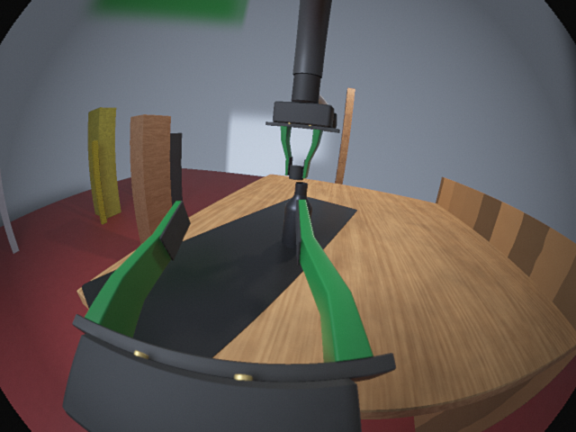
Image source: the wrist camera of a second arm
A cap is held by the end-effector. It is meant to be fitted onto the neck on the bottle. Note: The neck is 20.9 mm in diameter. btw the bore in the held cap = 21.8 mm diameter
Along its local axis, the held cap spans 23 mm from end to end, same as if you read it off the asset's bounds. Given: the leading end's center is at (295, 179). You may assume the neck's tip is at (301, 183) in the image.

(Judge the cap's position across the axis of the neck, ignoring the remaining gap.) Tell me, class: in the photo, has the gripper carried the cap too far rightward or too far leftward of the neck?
It has carried it too far leftward.
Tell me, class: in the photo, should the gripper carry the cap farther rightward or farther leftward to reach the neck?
It should carry it farther rightward.
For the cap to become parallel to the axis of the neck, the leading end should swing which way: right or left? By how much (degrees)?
0.0 deg
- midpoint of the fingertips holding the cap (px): (296, 176)
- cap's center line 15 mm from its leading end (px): (296, 170)
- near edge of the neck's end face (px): (301, 184)
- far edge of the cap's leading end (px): (296, 178)
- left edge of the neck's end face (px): (295, 182)
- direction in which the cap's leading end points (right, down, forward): [-0.11, 0.95, 0.30]
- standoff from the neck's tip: 3.0 mm
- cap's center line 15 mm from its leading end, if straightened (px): (296, 170)
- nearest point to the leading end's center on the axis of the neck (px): (302, 181)
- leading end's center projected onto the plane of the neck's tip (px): (295, 180)
